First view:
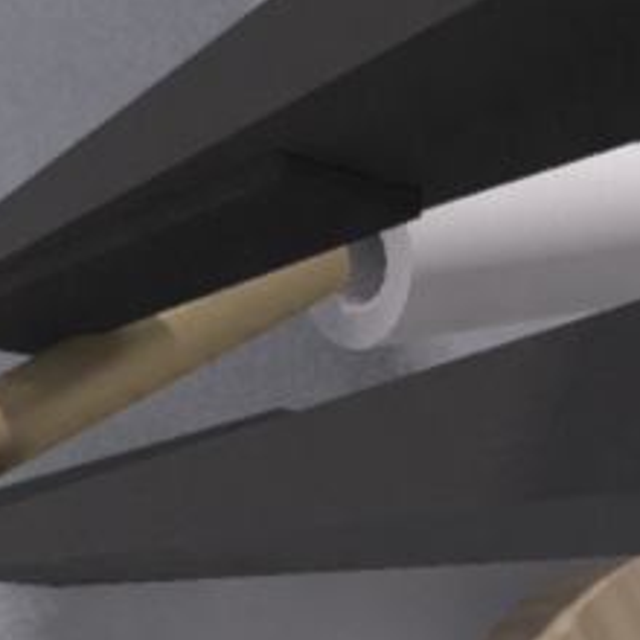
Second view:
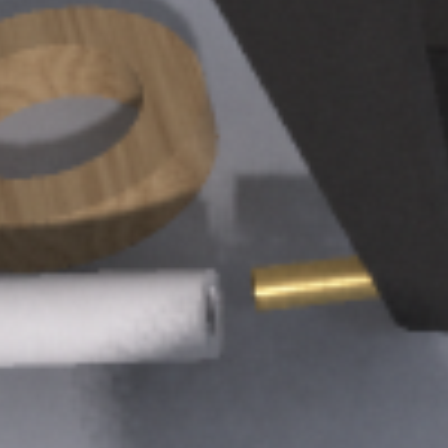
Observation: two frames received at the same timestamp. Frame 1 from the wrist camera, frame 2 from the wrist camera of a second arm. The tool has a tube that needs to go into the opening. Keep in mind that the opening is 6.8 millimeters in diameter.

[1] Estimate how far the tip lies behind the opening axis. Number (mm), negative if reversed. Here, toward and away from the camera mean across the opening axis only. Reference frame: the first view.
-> -5
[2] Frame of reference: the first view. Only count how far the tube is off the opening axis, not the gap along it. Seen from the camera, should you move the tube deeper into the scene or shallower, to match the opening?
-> Deeper
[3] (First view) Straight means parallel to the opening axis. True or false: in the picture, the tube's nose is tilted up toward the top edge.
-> True
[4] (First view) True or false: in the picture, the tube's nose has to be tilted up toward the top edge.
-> False
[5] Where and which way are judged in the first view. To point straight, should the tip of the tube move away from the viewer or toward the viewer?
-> away
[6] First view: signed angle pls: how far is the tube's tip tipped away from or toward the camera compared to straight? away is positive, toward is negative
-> -5.9°
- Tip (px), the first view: (322, 251)
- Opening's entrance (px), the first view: (353, 263)
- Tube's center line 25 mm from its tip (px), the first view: (56, 395)
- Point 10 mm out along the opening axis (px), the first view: (255, 276)
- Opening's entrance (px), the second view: (212, 313)
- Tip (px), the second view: (254, 289)
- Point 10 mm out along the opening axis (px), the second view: (280, 310)
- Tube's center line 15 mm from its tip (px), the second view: (356, 277)
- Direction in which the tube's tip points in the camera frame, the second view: [-0.96, 0.14, -0.25]
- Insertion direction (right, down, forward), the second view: [-1.00, 0.03, 0.05]
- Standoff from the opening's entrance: 7 mm
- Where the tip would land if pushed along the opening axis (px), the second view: (205, 291)
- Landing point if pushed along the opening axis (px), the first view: (391, 242)
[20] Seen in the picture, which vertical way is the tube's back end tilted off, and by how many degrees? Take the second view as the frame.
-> Up, 4.7°
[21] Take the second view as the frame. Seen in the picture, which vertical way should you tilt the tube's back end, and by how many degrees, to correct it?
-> Down, 4.7°
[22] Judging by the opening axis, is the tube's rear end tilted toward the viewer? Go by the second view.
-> No
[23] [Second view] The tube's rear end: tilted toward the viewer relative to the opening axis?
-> No
